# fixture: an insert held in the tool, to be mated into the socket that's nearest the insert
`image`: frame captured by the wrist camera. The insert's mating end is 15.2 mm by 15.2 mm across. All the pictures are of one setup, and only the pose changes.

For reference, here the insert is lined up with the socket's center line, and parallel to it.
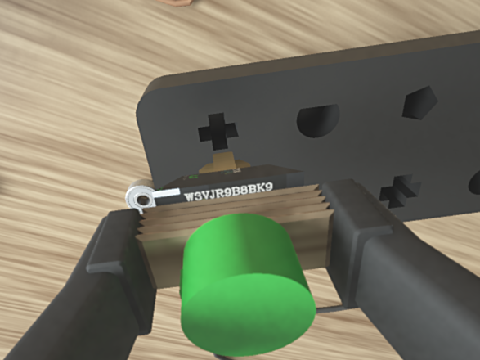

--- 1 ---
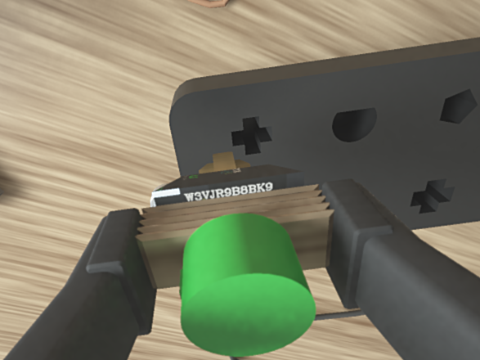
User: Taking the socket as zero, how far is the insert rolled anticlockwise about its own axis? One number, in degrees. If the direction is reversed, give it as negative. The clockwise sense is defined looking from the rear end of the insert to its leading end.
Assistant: 0

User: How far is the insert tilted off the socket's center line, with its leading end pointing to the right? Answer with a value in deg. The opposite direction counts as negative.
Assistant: 0
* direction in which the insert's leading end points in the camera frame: [-0.05, -0.49, 0.87]

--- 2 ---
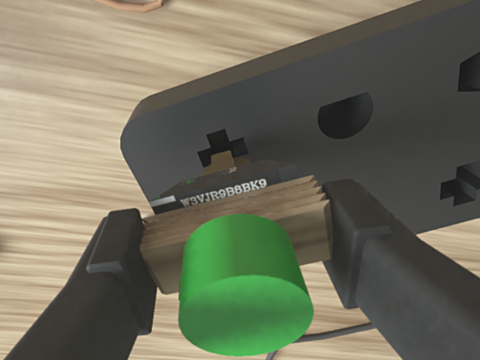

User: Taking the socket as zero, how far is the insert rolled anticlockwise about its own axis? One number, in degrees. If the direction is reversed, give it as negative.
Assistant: -2

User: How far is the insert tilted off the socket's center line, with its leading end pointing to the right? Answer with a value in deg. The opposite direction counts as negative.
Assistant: 1
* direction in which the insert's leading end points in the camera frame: [-0.03, -0.50, 0.87]
